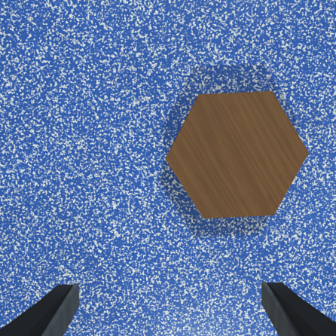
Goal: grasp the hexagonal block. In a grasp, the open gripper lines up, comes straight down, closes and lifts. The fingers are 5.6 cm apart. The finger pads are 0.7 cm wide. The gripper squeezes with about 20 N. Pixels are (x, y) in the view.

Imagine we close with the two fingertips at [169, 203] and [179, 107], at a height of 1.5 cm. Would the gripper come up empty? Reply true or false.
true
